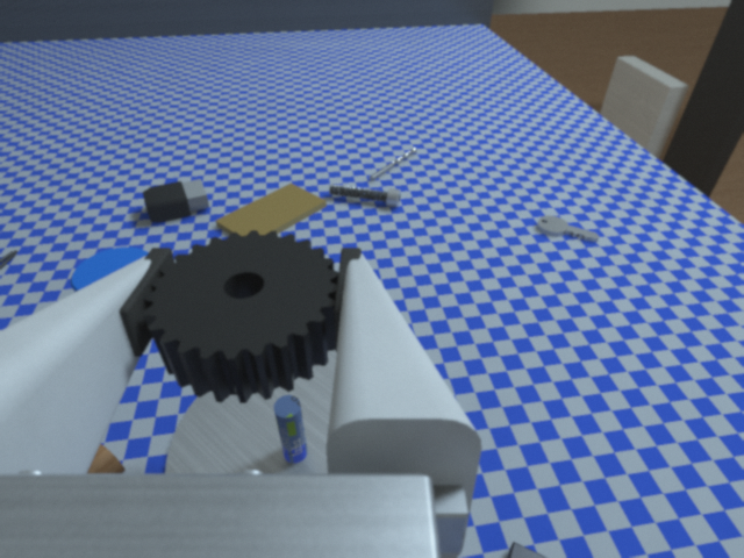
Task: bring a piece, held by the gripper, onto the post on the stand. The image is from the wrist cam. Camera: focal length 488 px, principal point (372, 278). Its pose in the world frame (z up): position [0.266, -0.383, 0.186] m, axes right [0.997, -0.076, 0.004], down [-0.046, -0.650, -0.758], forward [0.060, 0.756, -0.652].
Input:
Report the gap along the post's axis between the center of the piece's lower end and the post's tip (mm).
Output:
43.8
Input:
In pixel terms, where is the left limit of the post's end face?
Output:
(273, 409)
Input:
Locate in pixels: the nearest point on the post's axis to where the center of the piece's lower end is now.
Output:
(271, 322)
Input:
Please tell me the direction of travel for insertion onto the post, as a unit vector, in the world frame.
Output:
[0.00, 0.00, -1.00]
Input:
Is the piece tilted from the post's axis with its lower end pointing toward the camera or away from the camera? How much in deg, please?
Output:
0 deg
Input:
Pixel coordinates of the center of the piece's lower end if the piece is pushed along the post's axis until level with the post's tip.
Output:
(272, 413)
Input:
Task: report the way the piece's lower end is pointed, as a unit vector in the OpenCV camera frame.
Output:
[0.00, 0.76, 0.65]
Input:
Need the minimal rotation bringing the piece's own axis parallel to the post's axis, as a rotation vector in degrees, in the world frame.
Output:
[0, 0, 0]
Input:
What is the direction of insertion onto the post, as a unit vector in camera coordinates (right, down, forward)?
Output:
[0.00, 0.76, 0.65]
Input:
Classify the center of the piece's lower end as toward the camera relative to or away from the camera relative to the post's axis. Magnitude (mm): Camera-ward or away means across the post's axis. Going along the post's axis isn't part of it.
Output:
1.4 mm toward
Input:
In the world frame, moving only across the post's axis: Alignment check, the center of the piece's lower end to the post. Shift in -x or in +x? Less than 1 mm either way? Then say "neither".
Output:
+x
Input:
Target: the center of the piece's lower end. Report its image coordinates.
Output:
(253, 329)
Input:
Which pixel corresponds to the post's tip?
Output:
(287, 406)
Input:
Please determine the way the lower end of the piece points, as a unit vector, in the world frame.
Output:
[0.00, 0.00, -1.00]
